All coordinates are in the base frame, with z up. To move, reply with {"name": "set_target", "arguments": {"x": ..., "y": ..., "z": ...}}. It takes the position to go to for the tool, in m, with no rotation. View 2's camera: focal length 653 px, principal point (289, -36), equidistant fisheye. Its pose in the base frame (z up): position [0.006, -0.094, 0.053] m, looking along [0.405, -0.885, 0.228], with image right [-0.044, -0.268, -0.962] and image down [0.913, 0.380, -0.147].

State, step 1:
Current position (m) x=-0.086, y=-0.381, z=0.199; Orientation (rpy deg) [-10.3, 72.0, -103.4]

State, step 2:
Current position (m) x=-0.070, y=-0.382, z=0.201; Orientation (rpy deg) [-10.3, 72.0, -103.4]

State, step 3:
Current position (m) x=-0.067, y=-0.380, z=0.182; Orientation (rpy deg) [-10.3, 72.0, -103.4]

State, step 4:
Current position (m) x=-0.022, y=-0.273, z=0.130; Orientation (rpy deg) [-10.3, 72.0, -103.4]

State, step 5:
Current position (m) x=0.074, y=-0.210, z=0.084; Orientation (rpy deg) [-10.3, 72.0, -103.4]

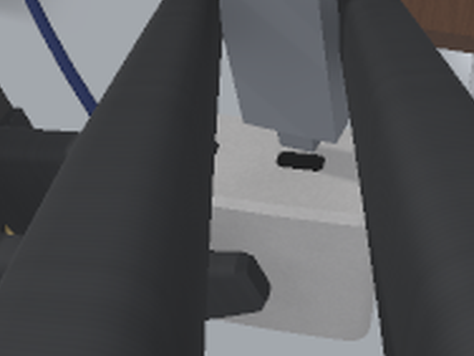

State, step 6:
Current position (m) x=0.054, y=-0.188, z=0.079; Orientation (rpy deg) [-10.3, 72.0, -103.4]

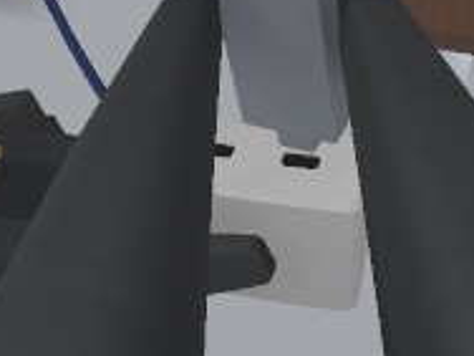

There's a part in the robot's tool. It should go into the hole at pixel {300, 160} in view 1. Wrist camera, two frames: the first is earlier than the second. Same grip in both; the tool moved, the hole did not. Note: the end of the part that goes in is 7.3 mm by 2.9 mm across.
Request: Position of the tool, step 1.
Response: x=-0.086, y=-0.381, z=0.199

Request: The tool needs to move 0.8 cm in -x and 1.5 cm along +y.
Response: {"name": "set_target", "arguments": {"x": 0.046, "y": -0.173, "z": 0.079}}

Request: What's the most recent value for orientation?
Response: [-10.3, 72.0, -103.4]
